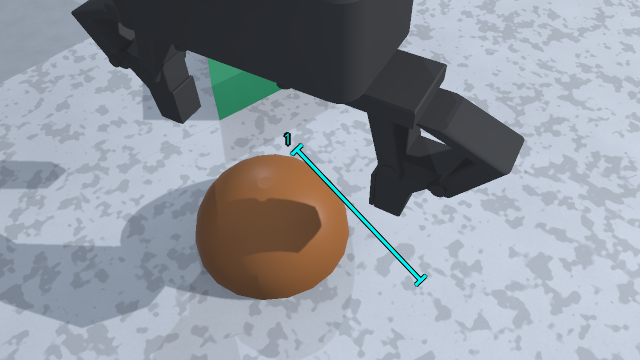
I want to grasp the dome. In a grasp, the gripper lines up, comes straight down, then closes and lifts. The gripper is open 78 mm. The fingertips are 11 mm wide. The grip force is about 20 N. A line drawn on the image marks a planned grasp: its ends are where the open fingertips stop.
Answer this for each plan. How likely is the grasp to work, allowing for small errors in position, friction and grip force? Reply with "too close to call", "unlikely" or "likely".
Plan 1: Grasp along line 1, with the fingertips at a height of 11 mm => unlikely
